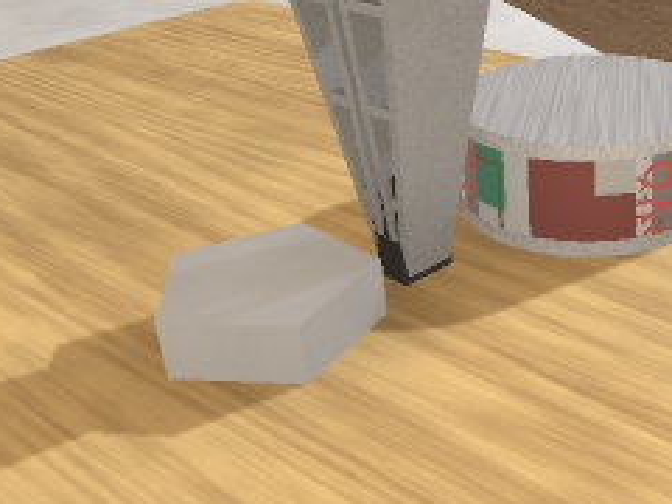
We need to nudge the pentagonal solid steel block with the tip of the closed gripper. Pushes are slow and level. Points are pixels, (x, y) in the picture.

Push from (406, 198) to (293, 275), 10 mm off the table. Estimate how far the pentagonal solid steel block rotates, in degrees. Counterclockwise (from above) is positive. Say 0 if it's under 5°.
0
